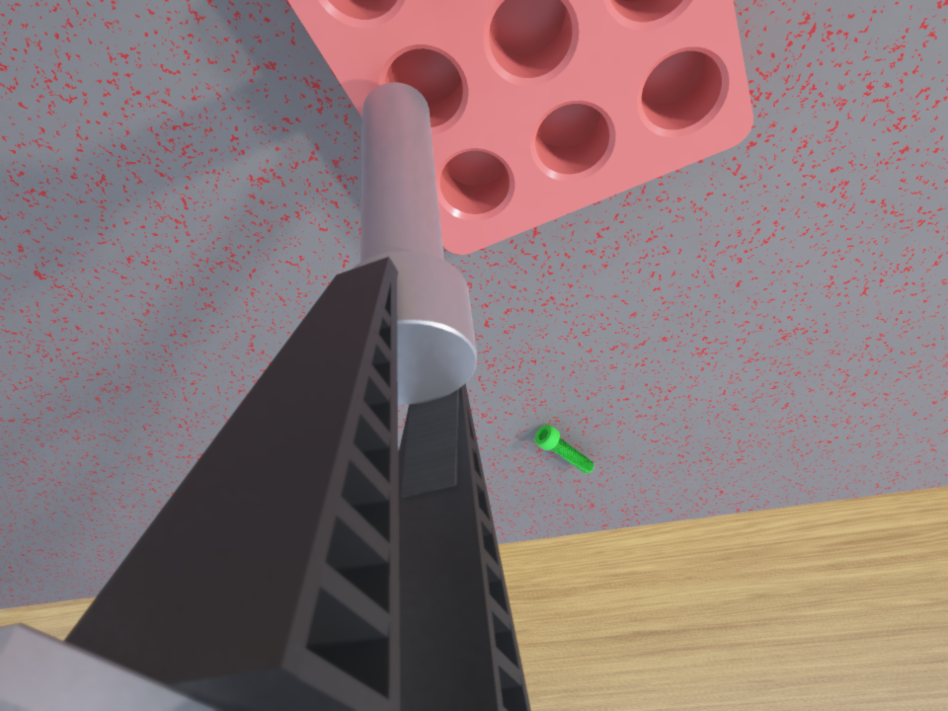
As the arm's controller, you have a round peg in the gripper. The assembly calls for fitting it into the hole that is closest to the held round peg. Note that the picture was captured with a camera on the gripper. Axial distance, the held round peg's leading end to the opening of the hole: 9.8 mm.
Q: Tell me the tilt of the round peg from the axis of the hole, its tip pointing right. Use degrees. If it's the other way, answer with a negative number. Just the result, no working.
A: -8

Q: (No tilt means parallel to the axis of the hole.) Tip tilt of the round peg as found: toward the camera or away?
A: As found, the tip is tilted 7° toward the camera.

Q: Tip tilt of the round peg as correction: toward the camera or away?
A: As correction, the tip should be tilted 7° away from the camera.

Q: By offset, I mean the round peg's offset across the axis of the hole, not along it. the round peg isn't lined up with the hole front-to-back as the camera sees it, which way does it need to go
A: forward, toward the camera
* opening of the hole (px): [423, 92]
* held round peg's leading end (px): [396, 114]
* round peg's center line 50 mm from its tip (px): [400, 206]
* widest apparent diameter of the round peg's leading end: 67 px
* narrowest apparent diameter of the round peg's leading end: 60 px
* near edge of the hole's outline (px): [431, 52]
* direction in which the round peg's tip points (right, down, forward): [-0.10, -0.80, 0.59]
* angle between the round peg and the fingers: 10°
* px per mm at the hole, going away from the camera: 2.8
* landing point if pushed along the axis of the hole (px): [398, 102]
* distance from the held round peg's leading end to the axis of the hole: 10 mm
